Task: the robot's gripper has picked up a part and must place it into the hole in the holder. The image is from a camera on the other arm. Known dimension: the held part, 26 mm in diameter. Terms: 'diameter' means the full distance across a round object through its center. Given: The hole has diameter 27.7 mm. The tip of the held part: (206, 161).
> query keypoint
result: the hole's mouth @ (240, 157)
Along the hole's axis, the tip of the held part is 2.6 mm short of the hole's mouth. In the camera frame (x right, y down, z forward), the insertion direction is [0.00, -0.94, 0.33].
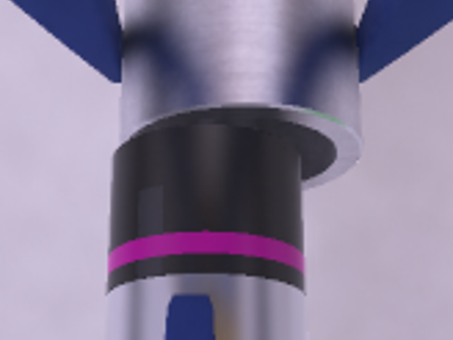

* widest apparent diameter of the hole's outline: 193 px
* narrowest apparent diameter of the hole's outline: 74 px
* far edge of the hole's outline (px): (239, 191)
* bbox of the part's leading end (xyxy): [112, 121, 300, 194]
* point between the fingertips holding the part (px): (192, 322)
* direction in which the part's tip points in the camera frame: [0.00, -0.94, 0.34]
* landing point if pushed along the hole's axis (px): (206, 144)
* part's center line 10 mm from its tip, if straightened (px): (206, 230)
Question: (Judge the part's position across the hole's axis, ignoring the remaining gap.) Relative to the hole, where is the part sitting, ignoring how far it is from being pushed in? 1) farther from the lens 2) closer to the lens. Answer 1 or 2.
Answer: 2
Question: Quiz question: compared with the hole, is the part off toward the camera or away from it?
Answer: Toward it
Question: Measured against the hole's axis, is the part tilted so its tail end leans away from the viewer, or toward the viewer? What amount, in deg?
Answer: 1° toward
